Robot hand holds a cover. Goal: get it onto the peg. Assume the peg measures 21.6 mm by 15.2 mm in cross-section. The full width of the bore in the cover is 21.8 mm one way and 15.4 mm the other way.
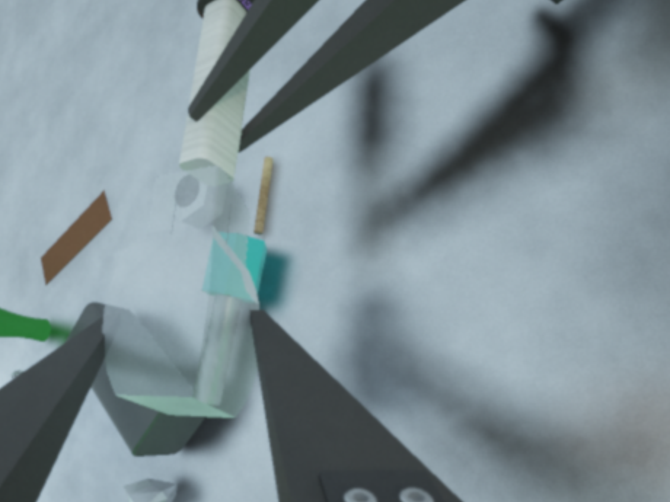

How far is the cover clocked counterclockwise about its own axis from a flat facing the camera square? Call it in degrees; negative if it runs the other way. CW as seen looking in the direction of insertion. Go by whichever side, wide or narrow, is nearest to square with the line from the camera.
+28

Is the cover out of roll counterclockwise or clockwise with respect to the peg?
clockwise

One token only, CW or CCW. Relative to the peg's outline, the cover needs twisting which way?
CCW

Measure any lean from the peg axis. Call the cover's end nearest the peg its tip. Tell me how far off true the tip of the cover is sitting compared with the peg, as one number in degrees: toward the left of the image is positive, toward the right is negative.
2°

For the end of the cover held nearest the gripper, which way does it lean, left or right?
right

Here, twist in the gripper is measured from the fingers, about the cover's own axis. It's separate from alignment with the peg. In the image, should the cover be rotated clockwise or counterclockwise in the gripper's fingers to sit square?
clockwise

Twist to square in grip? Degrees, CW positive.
+22°

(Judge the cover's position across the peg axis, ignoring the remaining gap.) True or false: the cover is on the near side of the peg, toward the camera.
True

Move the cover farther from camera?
Yes

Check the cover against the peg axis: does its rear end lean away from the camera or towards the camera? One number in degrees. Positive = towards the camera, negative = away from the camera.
+9

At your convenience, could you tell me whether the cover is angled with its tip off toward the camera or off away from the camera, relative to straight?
Away

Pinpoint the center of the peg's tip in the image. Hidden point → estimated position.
[206, 172]

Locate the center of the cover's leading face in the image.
[205, 195]

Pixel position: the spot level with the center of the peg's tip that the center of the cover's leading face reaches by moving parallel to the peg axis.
[210, 162]

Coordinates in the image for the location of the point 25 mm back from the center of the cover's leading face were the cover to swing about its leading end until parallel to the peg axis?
[195, 258]
